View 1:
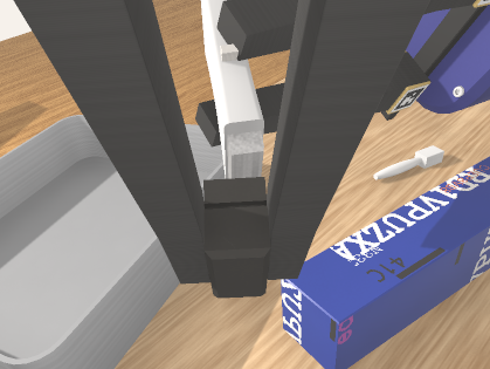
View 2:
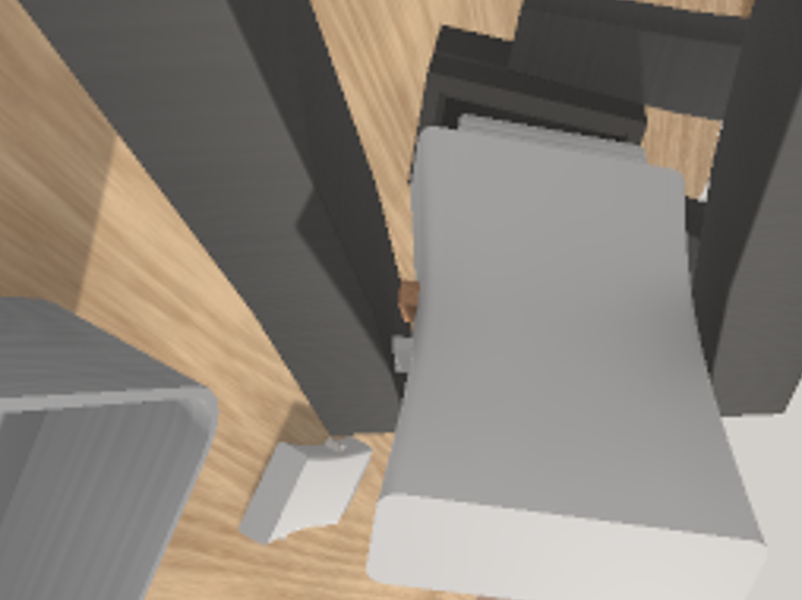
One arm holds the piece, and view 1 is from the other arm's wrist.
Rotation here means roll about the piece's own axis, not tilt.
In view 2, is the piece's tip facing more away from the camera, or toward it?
Away

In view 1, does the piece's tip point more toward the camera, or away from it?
Toward

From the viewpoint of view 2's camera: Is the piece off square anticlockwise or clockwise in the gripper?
Clockwise

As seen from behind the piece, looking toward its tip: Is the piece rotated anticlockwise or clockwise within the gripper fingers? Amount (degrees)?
14.7 degrees clockwise
